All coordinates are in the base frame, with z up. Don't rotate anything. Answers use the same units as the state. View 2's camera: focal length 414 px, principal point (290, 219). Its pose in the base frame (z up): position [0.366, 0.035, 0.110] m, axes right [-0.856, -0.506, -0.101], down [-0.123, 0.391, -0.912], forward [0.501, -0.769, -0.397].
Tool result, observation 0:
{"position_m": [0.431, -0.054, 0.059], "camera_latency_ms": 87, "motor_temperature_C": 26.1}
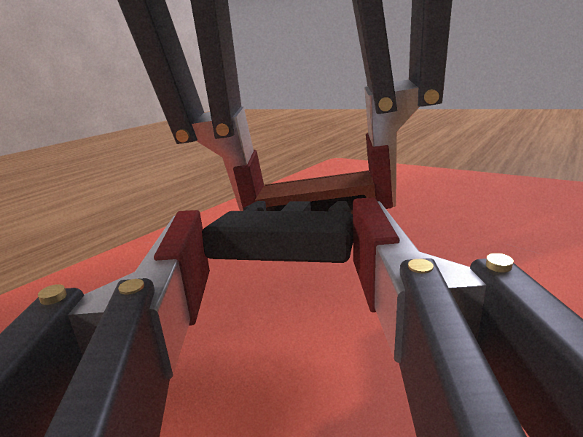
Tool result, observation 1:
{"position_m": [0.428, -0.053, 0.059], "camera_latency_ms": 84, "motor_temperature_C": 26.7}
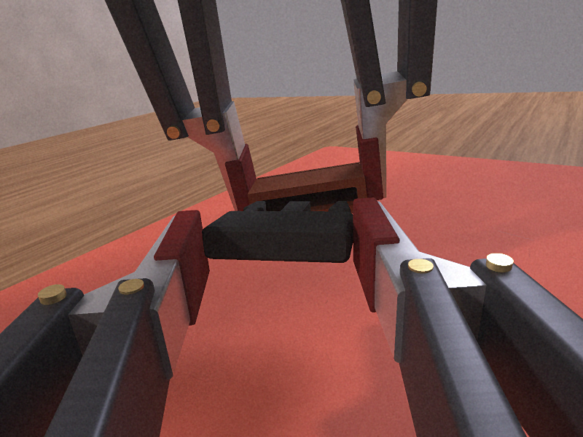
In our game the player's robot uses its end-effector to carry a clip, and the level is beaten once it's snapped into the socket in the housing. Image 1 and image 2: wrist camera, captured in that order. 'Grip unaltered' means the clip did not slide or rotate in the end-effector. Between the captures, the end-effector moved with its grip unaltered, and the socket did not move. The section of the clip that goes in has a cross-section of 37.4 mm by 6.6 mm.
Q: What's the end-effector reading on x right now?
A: 0.428

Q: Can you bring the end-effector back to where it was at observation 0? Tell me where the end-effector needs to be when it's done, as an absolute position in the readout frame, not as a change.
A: [0.431, -0.054, 0.059]

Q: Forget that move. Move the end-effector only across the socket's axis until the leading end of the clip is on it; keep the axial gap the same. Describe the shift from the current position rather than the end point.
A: [-0.002, -0.001, 0.000]
